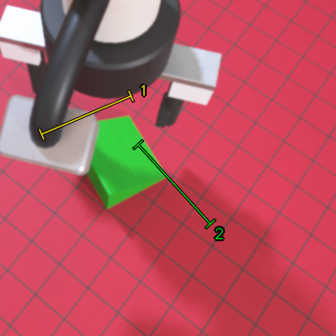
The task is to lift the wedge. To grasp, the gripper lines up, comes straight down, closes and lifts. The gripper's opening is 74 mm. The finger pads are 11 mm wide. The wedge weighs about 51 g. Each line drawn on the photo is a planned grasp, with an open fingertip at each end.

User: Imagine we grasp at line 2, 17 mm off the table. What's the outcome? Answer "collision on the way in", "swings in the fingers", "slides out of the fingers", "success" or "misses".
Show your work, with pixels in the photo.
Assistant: Open fingertips: [138, 144] and [210, 223]
Way in: clear.
Between the pads: nothing. They close 4 mm short of it.
Answer: misses
